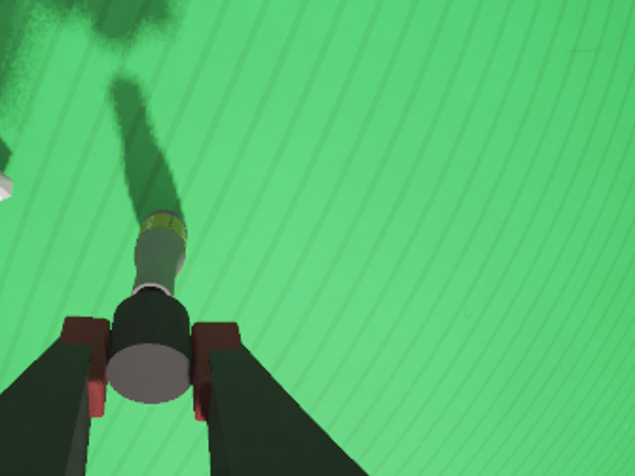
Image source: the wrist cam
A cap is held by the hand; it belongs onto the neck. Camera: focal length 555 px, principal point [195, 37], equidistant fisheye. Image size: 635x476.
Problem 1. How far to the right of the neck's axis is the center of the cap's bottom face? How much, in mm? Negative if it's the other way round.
+0.7
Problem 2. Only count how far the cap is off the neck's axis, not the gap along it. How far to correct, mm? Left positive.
0.7 mm
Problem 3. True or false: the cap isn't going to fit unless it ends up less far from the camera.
False
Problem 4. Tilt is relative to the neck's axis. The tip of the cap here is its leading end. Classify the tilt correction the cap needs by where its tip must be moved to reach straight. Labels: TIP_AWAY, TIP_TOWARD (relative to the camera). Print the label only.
TIP_AWAY
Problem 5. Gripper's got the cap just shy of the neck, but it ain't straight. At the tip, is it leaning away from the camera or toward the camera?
Toward
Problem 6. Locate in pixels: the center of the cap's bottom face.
[151, 321]
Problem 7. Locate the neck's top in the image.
[151, 301]
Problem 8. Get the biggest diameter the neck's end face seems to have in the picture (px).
44 px
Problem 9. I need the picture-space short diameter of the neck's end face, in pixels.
36 px
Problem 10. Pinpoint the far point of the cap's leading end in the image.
[146, 348]
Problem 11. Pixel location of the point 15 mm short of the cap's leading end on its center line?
[150, 368]
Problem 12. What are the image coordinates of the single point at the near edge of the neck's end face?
[154, 282]
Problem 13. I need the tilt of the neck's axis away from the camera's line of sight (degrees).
29°
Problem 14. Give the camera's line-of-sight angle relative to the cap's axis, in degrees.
38°
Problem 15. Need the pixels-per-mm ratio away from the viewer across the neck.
3.6
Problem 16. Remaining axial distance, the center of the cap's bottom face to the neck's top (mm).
15.9 mm
